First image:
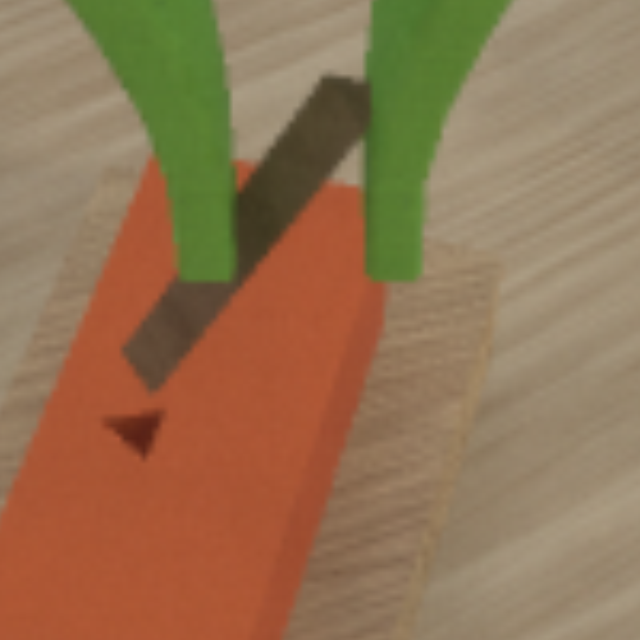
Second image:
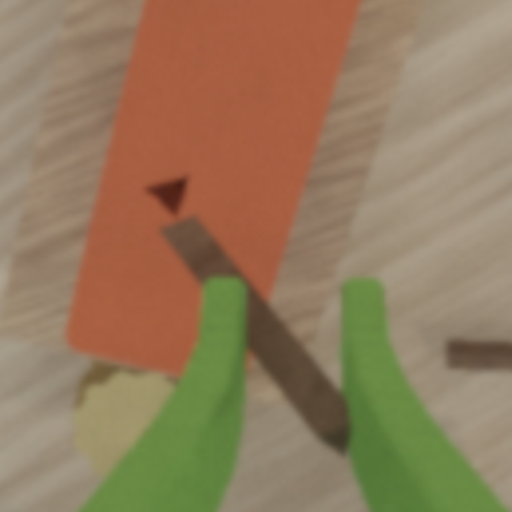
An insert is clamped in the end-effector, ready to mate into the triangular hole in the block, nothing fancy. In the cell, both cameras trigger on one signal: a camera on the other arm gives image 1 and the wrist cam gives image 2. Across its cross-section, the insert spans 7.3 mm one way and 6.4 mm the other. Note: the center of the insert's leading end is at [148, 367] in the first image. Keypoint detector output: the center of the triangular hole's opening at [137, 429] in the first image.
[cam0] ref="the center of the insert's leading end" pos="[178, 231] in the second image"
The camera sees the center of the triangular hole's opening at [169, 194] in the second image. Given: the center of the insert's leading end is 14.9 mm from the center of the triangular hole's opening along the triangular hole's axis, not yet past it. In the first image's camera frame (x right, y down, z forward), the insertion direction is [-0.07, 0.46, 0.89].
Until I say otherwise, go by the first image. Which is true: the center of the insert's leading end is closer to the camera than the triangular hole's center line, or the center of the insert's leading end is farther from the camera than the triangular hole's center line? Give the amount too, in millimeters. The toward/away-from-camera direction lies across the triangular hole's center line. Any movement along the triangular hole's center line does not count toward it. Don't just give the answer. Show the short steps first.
The first image: tip at [148, 367], triangular hole at [137, 429]
The second image: tip at [178, 231], triangular hole at [169, 194]
Let g be the gap along the axis, d the offset away from the first image's camera, and s the offset to the right in the first image
s ≈ 2.5 mm
In the first image it looks 7.8 mm out along the axis: 0.59 g + 0.81 d - 0.01 s = 7.8
In the second image it looks 6.1 mm out along the axis: 0.39 g - 0.87 d - 0.3 s = 6.1
Solving: g = 14.9 mm, d = -1.2 mm
Answer: Closer, 1.2 mm
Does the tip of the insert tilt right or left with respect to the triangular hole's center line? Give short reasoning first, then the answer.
Tip at [148, 367]
50 mm back along its center line: [309, 160]
If it were straight, that would be at [113, 79]
The difference has a component of 184.6 px right
At about 9.18 px/mm, that's 184.6 / 9.18 = 20.1 mm
Its back end leans asin(20.1 / 50) = 24° that way, so its tip points left
Answer: Left
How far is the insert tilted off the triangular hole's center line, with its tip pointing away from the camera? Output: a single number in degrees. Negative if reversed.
11
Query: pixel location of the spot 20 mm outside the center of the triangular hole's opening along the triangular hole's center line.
[125, 337]
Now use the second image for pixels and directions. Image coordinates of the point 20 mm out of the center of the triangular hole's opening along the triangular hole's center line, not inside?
[161, 238]
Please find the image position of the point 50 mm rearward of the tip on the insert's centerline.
[302, 389]
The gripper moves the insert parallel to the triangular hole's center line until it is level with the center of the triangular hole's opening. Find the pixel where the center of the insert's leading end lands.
[183, 199]
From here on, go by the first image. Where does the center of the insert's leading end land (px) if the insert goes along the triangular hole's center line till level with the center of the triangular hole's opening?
[157, 434]
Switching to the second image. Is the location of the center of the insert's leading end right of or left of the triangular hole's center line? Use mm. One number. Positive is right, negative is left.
2.8
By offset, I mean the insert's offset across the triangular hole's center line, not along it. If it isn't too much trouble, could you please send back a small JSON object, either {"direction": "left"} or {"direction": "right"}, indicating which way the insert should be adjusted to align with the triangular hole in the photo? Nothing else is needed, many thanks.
{"direction": "left"}
